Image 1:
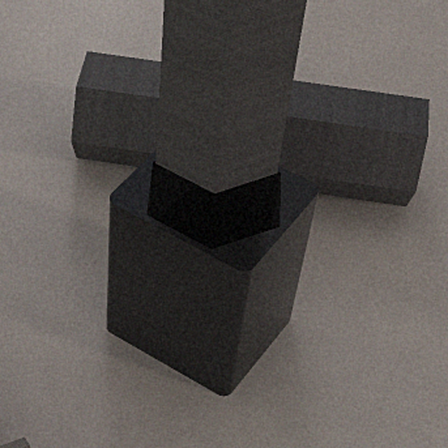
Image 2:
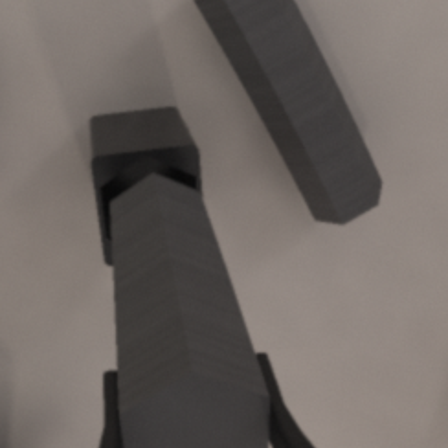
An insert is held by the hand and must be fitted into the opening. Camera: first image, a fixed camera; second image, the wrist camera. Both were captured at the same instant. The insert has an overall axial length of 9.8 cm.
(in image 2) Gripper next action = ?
It's lined up and straight, so guide it straight in.
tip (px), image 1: (218, 143)
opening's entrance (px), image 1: (215, 193)
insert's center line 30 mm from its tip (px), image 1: (229, 35)
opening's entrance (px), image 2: (150, 207)
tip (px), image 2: (157, 220)
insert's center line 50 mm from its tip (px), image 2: (173, 305)
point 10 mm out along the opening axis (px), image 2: (153, 219)
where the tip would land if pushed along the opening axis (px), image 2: (153, 203)
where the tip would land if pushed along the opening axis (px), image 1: (212, 188)
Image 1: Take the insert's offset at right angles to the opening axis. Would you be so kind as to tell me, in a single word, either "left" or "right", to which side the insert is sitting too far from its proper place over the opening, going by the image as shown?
left
